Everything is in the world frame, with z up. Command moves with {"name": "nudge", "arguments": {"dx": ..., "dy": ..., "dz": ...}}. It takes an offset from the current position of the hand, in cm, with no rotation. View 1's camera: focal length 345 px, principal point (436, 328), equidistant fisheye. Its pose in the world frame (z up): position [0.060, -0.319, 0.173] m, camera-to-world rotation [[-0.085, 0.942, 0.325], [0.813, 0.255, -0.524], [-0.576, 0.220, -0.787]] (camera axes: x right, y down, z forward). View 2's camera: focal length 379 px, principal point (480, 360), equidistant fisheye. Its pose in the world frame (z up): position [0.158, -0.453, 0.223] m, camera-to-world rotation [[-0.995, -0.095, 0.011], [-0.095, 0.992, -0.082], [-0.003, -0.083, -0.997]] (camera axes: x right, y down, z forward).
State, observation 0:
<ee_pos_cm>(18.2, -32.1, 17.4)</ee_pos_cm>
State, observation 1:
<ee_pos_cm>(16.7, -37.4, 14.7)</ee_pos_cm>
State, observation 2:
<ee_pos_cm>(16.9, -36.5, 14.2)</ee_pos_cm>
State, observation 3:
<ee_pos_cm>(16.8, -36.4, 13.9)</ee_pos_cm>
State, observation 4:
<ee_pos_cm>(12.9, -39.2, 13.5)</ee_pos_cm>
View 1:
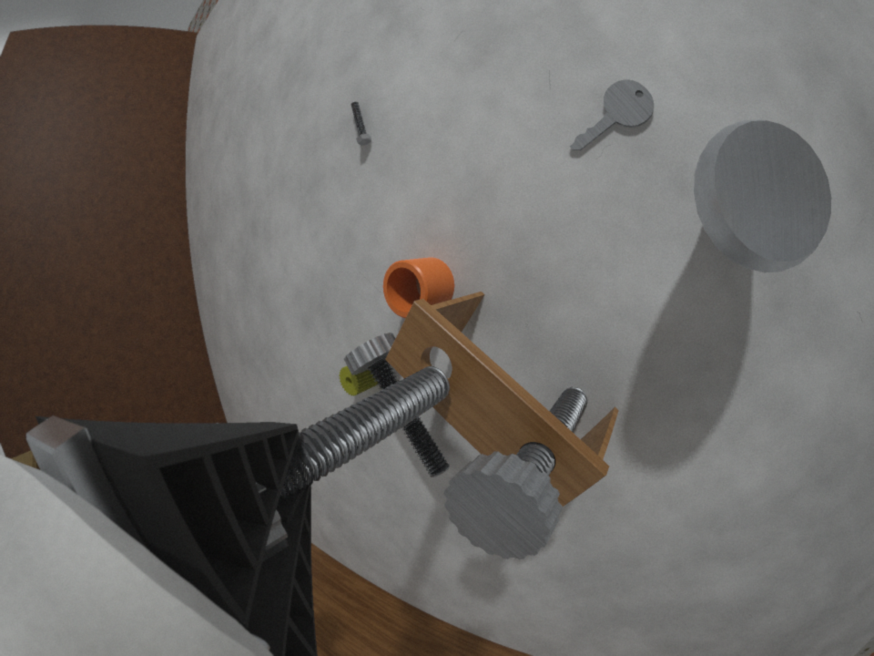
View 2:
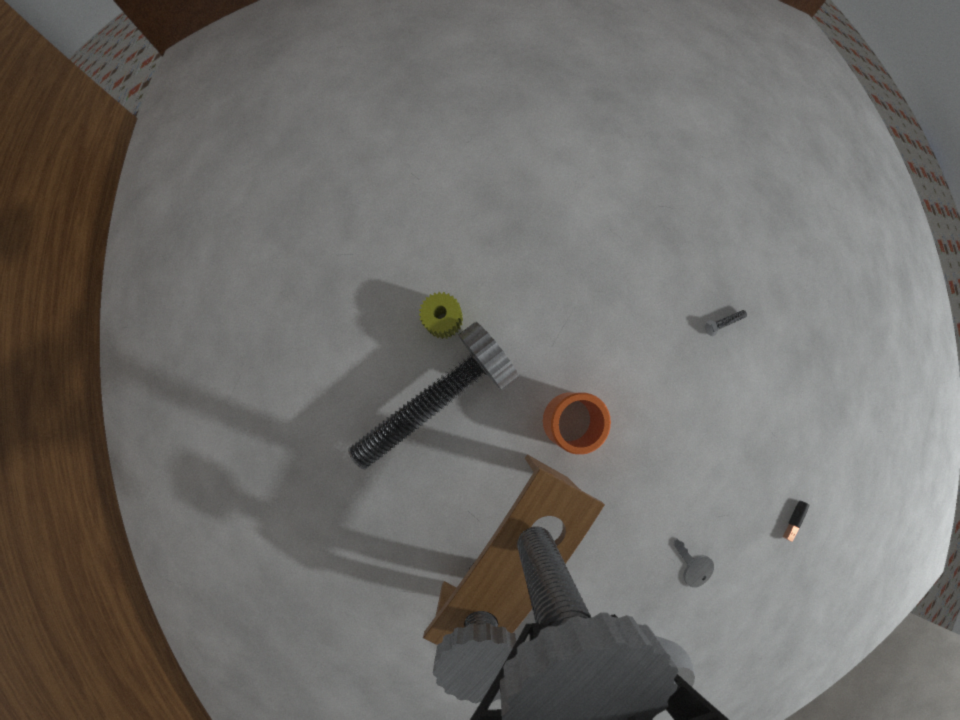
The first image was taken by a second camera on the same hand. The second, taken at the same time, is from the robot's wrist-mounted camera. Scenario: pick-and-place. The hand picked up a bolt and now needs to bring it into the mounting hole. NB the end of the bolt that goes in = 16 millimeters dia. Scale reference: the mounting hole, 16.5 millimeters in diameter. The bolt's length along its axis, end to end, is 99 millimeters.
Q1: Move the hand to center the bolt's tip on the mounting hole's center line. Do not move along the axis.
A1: {"name": "nudge", "arguments": {"dx": -0.6, "dy": -0.3, "dz": 0.0}}
